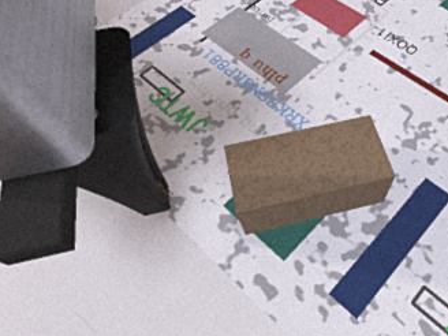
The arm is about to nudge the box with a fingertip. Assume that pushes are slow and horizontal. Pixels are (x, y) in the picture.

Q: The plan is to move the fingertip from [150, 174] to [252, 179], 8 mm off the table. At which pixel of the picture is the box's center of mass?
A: [307, 175]

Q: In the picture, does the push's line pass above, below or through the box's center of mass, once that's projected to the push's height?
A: Through it

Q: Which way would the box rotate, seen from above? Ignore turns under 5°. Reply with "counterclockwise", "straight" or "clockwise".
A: straight
